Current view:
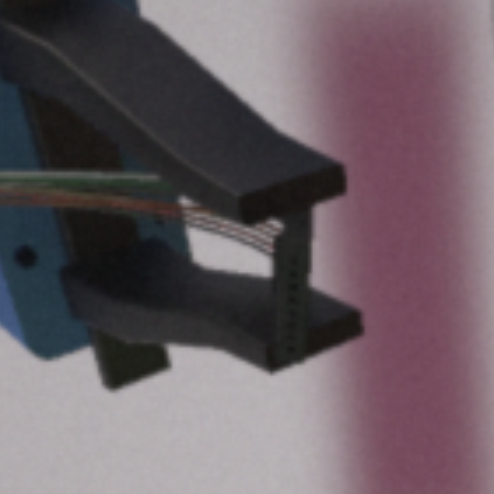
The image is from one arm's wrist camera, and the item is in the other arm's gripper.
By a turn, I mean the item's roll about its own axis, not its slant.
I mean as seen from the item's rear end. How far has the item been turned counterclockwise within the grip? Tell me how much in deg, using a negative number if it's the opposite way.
+10

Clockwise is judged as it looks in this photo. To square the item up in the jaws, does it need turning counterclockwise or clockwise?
Counterclockwise

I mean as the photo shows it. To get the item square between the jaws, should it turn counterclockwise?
Yes
